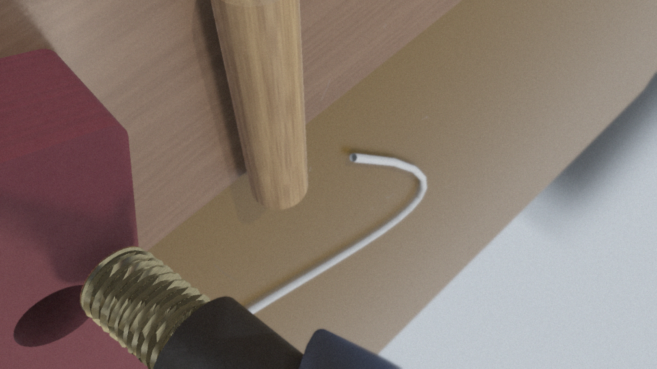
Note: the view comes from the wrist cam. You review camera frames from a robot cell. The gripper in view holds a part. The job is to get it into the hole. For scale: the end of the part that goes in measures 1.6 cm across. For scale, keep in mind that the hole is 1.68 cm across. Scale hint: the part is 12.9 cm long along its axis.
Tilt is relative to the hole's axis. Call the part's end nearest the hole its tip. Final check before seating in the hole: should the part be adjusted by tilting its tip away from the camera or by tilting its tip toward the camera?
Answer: It should be adjusted by tilting its tip 6° toward the camera.
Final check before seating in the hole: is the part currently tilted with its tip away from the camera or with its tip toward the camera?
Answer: It is tilted with its tip 6° away from the camera.
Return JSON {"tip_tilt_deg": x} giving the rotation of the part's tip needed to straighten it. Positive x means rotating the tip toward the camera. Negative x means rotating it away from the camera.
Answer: {"tip_tilt_deg": 6}
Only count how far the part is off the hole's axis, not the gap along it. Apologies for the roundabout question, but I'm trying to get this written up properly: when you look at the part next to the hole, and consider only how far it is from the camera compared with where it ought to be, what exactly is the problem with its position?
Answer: It's too close to the camera
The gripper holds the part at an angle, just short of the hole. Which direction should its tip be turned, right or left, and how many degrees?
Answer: Right, 10 degrees
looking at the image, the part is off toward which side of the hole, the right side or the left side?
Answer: the right side
